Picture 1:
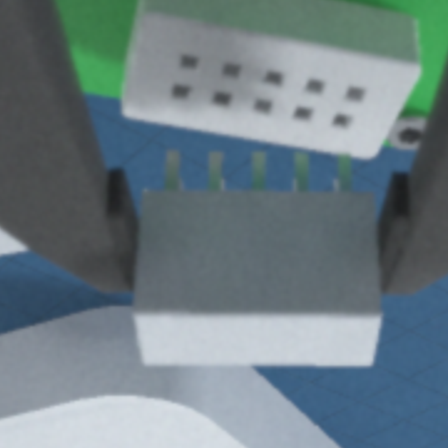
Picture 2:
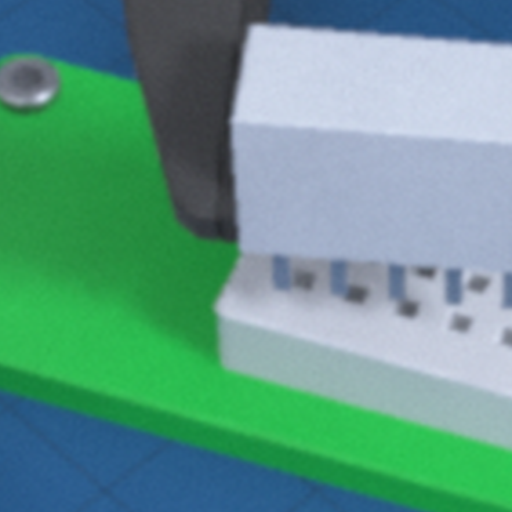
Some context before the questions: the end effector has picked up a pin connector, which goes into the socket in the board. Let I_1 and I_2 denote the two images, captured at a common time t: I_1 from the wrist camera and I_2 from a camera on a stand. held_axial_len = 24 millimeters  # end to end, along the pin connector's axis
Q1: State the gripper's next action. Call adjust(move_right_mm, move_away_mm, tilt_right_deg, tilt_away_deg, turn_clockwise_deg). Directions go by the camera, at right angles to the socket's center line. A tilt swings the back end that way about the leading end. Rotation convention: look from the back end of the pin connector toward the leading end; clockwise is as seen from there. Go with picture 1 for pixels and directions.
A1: adjust(1.1, -4.9, 0, 0, 14)
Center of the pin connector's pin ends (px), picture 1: [258, 169]
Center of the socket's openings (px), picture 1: [267, 93]
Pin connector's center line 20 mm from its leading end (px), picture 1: [257, 310]
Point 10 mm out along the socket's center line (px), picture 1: [267, 158]
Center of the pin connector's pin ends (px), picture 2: [399, 271]
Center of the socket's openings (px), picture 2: [416, 286]
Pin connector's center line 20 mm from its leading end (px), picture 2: [400, 116]
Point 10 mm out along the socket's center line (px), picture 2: [416, 215]
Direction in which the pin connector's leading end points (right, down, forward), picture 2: [-0.07, 0.62, 0.78]
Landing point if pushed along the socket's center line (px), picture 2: [399, 326]
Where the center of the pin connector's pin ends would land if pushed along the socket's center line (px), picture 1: [259, 120]
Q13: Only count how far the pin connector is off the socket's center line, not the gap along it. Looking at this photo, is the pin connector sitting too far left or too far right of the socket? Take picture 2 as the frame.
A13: It's sitting too far left.
